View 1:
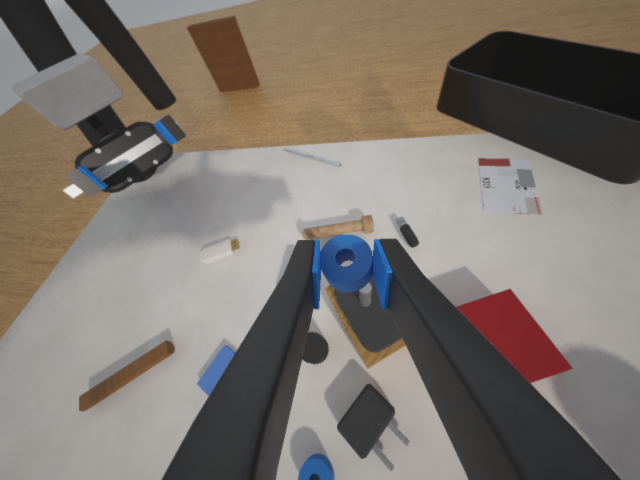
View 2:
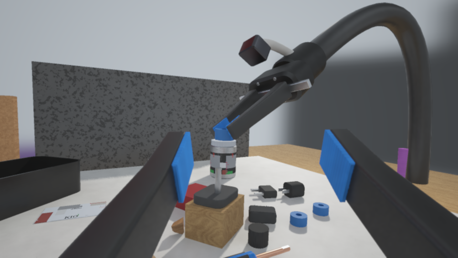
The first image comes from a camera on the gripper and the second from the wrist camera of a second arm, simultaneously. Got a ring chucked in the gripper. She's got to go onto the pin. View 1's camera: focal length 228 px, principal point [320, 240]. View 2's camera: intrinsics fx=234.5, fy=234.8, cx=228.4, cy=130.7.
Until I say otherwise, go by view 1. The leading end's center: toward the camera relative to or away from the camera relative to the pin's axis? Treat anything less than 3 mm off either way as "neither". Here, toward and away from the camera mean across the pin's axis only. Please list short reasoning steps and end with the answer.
View 1: leading end at [348, 268], pin at [365, 287]
View 2: leading end at [224, 139], pin at [218, 167]
Let g be the gap along the axis, d the offset away from view 1's camera, and s the offset to the right in view 1
s ≈ -8.2 mm
In view 1 it looks 9.2 mm out along the axis: 0.32 g + 0.94 d + 0.08 s = 9.2
In view 2 it looks 35.6 mm out along the axis: 0.97 g - 0.14 d + 0.19 s = 35.6
Solving: g = 38.0 mm, d = -2.4 mm
Final answer: neither
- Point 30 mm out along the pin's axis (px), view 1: [364, 269]
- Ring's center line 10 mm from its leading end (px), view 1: [345, 260]
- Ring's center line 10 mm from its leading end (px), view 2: [224, 131]
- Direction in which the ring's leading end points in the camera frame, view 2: [-0.06, 0.99, 0.12]
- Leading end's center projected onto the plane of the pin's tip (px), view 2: [223, 168]
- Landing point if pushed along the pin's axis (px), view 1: [352, 291]

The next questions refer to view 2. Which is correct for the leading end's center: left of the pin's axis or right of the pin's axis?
Right

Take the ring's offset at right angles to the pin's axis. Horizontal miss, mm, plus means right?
6.8 mm

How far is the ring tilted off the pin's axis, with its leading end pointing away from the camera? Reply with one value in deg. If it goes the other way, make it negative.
2

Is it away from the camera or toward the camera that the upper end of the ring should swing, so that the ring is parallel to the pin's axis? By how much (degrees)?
Away, 2 degrees

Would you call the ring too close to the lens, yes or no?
Yes

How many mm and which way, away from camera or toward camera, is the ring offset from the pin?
5.2 mm toward the camera.
